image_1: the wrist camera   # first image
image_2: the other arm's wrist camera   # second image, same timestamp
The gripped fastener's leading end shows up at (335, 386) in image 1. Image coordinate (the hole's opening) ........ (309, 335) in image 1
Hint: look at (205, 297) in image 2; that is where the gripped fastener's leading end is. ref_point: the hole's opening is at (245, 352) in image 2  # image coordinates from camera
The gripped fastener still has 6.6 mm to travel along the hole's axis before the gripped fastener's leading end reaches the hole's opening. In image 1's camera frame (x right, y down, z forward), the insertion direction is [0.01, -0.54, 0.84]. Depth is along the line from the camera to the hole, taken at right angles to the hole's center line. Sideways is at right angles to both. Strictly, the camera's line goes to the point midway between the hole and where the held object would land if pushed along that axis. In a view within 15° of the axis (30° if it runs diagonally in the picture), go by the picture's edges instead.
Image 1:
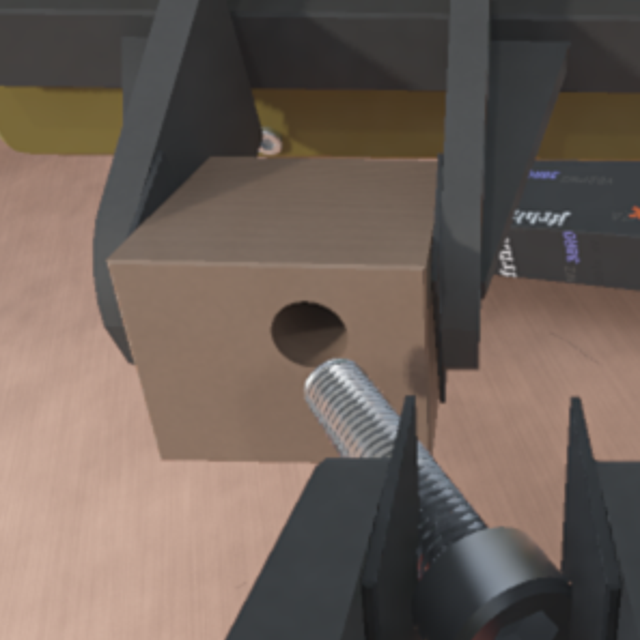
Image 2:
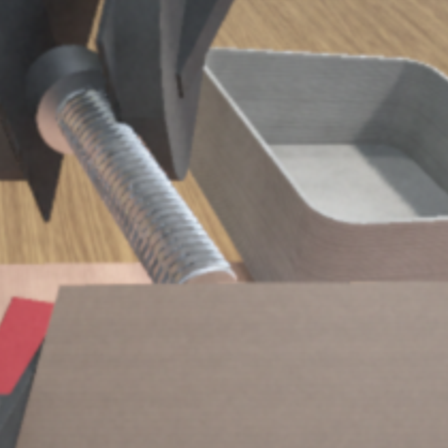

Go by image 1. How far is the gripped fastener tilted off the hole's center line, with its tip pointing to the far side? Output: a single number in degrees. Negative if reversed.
+13
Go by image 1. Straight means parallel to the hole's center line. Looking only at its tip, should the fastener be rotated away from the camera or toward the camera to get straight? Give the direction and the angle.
Toward the camera, 13°
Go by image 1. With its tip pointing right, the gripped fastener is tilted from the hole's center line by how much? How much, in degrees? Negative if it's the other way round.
-27
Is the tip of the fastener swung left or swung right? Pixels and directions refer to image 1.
It's swung left.
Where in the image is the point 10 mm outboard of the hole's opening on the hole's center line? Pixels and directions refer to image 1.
(285, 393)
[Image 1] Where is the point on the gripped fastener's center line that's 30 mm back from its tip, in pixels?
(500, 619)
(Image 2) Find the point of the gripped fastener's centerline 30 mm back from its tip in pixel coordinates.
(74, 97)
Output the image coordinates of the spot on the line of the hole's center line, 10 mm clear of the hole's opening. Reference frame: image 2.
(250, 251)
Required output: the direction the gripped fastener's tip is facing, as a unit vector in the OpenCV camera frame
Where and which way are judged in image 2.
[0.48, 0.67, -0.56]
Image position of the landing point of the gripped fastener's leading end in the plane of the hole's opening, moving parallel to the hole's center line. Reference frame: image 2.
(198, 364)
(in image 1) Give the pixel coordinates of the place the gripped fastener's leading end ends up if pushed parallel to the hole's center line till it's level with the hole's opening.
(347, 348)
